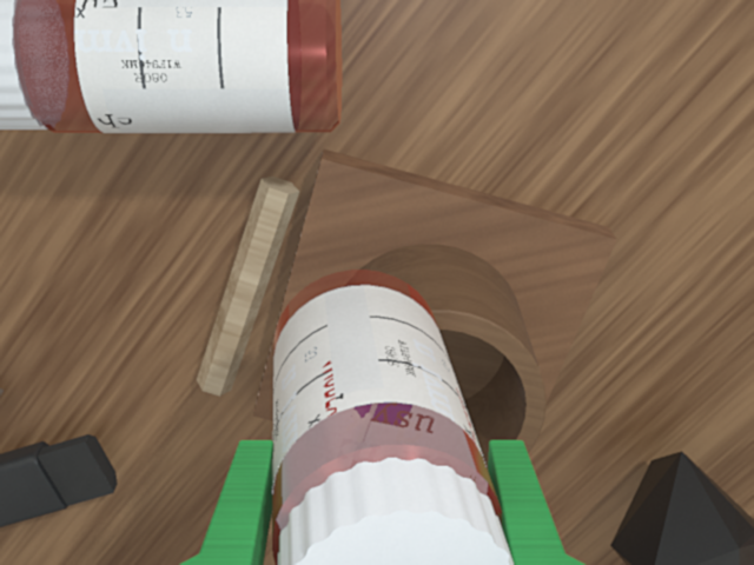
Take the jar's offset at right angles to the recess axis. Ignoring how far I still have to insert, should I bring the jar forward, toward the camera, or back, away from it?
I should bring it back.
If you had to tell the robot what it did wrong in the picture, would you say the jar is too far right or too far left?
I'd say it's too far left.
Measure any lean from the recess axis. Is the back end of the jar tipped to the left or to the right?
right
